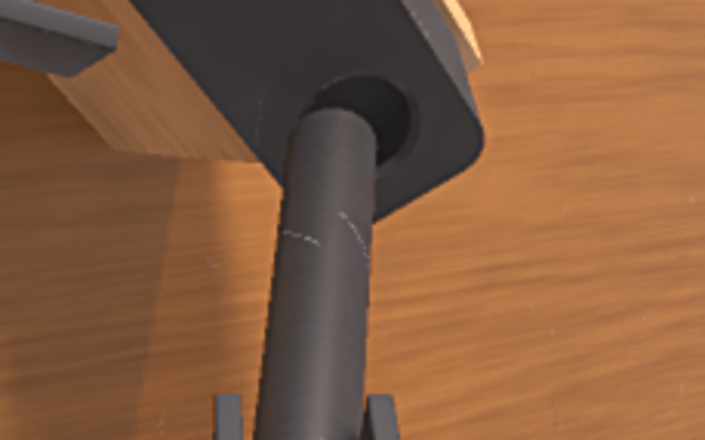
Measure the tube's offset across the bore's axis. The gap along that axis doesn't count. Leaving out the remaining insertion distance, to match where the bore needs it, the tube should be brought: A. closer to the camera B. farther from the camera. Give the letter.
B

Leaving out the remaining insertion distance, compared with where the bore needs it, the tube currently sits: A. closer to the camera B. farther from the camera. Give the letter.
A

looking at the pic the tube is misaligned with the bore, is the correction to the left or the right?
to the right

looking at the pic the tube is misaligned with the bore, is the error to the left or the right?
to the left

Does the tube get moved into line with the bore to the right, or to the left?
right

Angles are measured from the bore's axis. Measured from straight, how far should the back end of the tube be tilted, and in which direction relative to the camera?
2°, toward the camera

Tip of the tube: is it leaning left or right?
Right.
